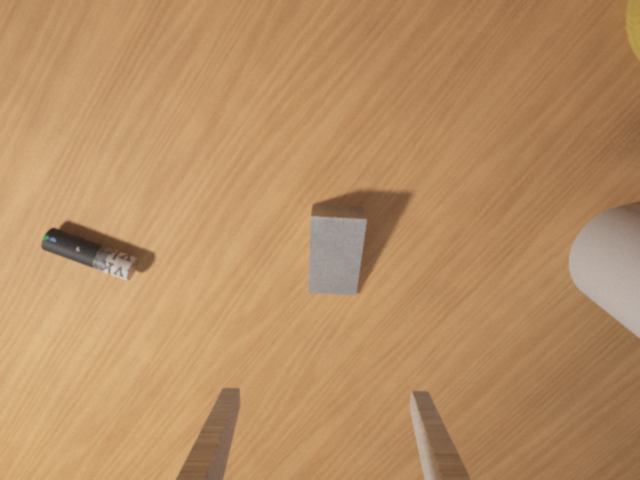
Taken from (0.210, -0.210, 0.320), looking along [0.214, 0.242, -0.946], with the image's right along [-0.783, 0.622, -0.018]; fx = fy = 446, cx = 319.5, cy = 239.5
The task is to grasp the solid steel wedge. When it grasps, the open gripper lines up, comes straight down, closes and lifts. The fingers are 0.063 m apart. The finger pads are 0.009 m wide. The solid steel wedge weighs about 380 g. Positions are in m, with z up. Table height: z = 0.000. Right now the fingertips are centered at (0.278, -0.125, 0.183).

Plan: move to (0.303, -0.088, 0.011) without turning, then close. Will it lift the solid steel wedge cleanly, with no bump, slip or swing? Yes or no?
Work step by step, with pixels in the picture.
Open fingertips: (290, 298) and (372, 299)
Their height above the table: 0.011 m
Way in: clear.
Between the pads: nothing. They close 0.006 m short of it.
Answer: No
